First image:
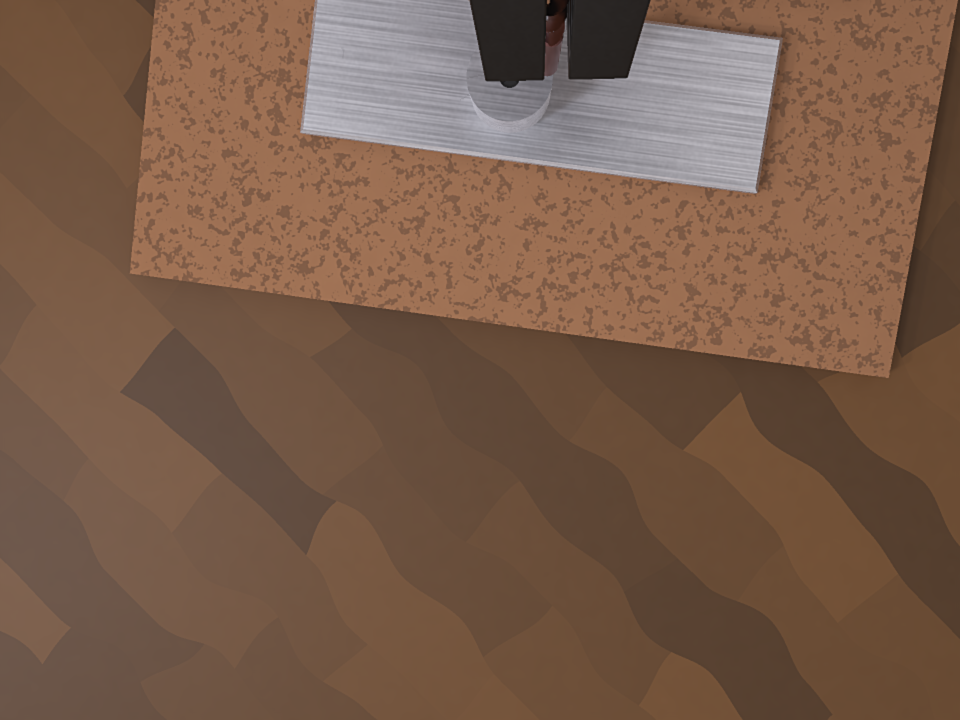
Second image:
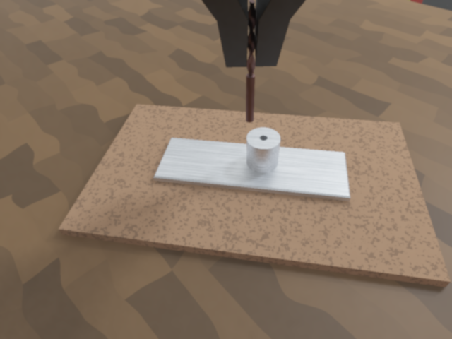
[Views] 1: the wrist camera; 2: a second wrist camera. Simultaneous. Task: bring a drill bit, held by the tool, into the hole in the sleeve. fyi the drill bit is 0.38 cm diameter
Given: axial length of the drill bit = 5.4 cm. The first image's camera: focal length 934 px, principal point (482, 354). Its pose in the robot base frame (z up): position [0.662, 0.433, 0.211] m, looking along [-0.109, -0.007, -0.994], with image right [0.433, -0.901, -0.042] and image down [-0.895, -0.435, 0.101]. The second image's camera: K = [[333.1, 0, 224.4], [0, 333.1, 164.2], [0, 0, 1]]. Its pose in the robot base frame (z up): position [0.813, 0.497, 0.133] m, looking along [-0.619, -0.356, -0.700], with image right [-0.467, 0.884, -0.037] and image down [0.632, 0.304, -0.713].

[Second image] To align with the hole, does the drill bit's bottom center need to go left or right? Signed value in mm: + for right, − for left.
7.0
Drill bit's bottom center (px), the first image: (547, 66)
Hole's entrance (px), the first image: (509, 77)
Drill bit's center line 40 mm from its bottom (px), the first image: (555, 7)
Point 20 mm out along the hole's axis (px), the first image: (508, 55)
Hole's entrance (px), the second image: (263, 137)
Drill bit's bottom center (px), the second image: (249, 120)
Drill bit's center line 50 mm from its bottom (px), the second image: (251, 12)
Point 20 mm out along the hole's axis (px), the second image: (265, 104)
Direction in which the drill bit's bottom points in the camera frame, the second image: [0.04, 0.71, 0.70]
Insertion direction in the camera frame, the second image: [0.04, 0.71, 0.70]
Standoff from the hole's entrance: 10.7 mm
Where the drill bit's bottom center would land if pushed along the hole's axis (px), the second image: (249, 137)
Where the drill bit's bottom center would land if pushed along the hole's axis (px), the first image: (545, 77)
